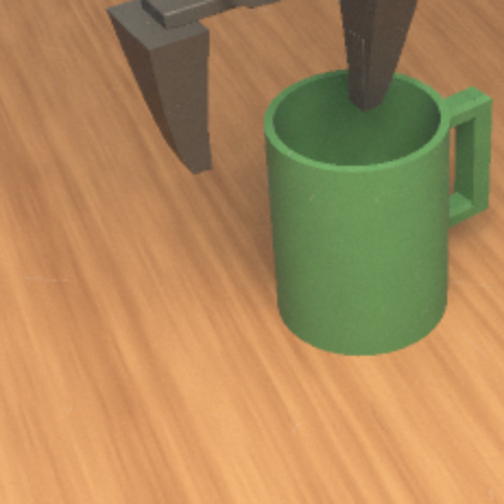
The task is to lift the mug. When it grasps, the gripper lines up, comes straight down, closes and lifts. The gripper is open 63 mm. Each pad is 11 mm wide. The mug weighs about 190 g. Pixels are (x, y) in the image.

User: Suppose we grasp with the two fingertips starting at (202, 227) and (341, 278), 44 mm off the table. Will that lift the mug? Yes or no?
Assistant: No
